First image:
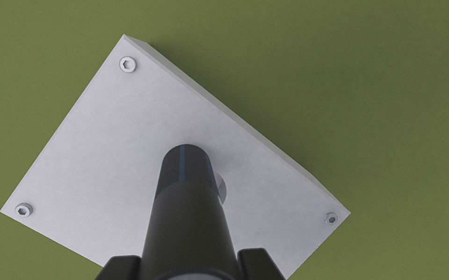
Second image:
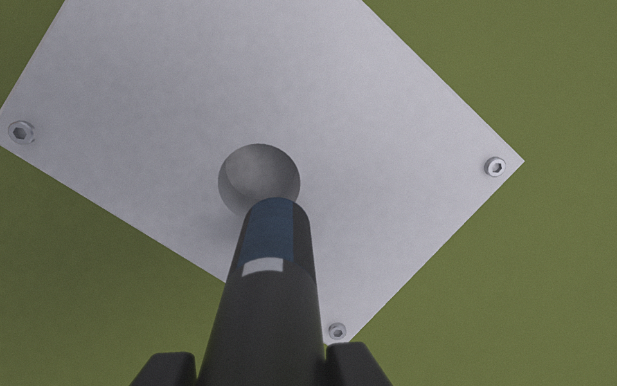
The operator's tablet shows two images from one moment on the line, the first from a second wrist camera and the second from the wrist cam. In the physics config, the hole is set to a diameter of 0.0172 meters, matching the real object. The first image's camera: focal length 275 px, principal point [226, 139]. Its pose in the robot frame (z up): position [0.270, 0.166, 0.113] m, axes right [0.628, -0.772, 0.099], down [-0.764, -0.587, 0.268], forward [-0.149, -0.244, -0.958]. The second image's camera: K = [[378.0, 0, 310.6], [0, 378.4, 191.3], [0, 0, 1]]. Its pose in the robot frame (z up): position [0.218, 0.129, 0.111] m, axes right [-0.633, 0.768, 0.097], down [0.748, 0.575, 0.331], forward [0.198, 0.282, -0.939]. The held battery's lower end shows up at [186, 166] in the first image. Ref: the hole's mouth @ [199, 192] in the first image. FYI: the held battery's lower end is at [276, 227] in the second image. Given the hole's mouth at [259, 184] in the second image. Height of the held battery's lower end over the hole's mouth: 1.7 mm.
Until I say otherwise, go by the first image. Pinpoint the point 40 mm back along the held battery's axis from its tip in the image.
[189, 261]
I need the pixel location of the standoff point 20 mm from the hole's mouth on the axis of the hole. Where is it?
[199, 230]
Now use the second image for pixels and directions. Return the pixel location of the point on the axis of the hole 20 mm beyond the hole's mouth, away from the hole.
[255, 223]
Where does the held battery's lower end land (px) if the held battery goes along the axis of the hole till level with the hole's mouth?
[276, 224]
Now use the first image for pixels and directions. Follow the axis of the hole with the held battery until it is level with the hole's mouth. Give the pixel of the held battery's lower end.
[186, 164]
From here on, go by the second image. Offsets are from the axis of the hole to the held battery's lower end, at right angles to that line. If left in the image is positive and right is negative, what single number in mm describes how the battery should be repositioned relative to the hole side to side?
+4 mm
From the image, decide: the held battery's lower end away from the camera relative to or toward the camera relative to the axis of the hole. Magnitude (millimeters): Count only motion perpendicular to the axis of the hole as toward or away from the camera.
Away, 9 mm
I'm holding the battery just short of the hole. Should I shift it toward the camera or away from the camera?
I should shift it toward the camera.
